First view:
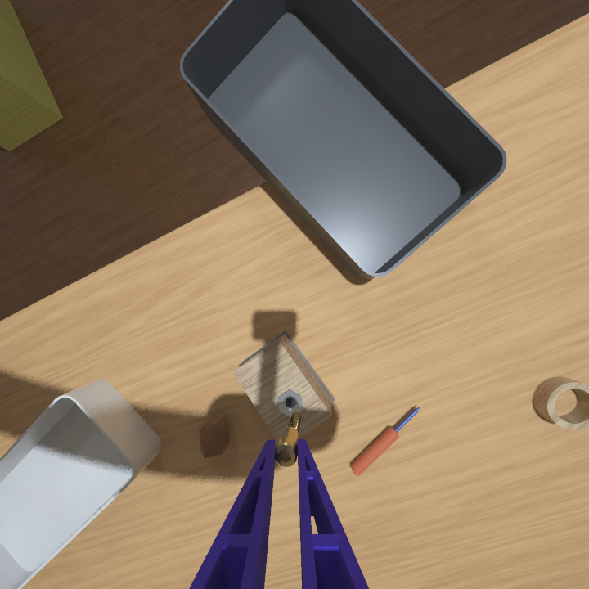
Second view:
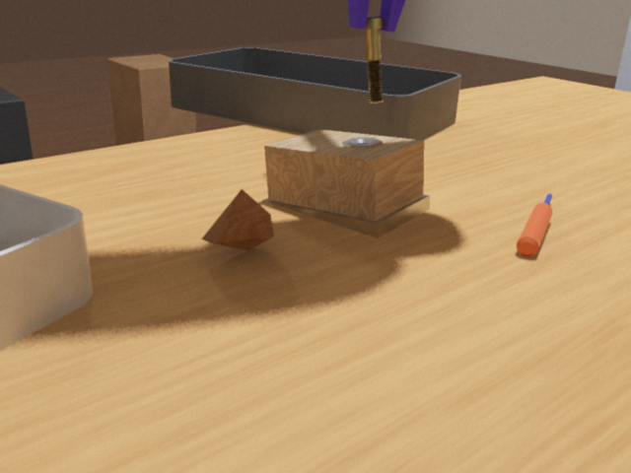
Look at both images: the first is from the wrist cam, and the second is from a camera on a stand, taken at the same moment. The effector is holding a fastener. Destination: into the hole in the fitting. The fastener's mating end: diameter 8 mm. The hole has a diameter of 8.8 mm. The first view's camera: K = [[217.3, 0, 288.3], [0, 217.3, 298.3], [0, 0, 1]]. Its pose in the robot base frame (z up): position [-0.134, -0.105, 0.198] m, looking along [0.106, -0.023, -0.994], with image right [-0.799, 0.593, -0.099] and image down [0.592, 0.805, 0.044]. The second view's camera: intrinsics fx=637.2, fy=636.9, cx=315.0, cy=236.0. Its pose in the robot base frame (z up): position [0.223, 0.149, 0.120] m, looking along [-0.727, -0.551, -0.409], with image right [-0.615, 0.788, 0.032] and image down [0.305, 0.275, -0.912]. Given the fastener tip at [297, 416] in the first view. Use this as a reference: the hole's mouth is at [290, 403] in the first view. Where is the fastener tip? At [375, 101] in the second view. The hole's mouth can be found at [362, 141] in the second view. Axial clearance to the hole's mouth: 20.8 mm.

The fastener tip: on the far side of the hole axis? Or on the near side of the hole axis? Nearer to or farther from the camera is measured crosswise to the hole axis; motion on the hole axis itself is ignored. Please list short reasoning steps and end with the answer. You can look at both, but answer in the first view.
The first view: tip at [297, 416], hole at [290, 403]
The second view: tip at [375, 101], hole at [362, 141]
Let g be the gap along the axis, d the offset away from the first view's camera, and s the offset to the right in the first view
s ≈ 8.0 mm
In the first view it looks 6.2 mm out along the axis: 0.42 g + 0.9 d - 0.04 s = 6.2
In the second view it looks 21.0 mm out along the axis: 0.98 g - 0.21 d + 0.01 s = 21.0
Solving: g = 20.8 mm, d = -2.5 mm
Answer: near side
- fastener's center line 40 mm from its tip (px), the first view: [286, 451]
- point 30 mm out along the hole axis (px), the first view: [283, 422]
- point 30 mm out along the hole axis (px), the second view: [361, 86]
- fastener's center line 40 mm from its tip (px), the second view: [372, 24]
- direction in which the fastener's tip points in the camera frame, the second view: [0.08, 0.94, 0.32]
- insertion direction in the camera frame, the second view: [0.05, 0.93, 0.35]
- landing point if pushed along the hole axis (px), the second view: [376, 139]
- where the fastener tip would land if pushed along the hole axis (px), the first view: [300, 404]
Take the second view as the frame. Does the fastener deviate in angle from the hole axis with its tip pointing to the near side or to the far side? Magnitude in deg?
near side, 1°
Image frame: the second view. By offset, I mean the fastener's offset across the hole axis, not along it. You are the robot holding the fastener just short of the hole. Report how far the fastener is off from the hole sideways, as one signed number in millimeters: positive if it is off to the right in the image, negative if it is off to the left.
+7.8 mm
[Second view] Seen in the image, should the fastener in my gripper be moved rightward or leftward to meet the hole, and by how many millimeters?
Leftward, 7.8 mm
